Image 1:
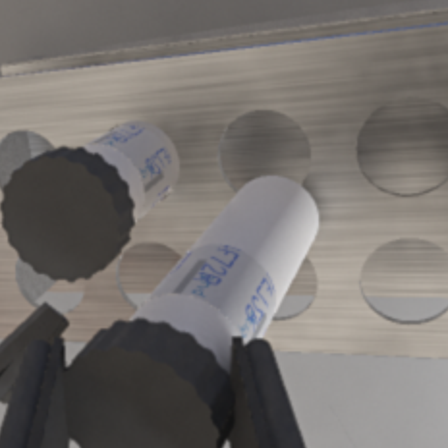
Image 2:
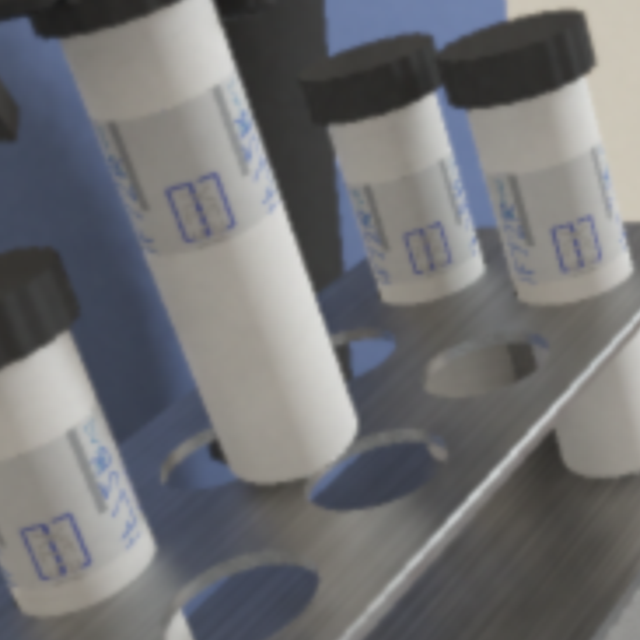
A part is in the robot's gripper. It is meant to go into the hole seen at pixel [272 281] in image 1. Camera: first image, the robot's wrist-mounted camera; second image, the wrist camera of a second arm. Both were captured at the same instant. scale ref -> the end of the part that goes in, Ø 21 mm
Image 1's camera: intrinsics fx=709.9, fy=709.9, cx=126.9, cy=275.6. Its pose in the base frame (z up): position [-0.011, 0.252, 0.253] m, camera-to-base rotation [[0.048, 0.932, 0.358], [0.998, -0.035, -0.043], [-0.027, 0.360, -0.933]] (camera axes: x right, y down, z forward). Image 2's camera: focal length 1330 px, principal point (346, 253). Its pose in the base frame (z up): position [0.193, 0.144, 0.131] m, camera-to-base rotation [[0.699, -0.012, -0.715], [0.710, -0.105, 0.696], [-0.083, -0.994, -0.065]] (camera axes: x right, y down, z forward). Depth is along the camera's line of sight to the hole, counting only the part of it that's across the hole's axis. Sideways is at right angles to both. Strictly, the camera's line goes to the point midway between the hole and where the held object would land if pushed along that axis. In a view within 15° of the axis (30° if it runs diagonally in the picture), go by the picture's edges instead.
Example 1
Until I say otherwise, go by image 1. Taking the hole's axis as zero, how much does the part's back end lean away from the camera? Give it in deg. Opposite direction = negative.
6

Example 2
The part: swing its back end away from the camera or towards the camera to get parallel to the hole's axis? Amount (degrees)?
6 degrees towards

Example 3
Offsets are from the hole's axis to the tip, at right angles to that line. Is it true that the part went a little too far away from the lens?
No

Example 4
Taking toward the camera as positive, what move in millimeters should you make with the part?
-16.2 mm

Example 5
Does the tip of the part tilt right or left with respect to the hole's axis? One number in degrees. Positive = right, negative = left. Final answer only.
2

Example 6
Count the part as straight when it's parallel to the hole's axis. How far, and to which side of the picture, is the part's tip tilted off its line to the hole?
2° to the right

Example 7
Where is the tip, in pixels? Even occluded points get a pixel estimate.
(275, 216)

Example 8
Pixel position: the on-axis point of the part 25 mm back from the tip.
(245, 260)

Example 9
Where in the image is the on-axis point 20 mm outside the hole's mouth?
(256, 315)

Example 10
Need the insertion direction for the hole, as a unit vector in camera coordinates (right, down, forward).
[0.36, -0.38, 0.85]

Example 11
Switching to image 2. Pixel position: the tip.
(294, 445)

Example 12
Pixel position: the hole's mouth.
(375, 468)

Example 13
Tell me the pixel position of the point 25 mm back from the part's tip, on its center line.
(243, 309)

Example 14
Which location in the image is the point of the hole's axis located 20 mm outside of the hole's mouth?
(335, 347)

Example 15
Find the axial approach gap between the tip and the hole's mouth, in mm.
1.1

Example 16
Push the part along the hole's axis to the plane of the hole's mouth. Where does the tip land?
(296, 452)

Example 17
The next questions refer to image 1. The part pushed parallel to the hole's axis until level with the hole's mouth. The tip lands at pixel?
(275, 214)
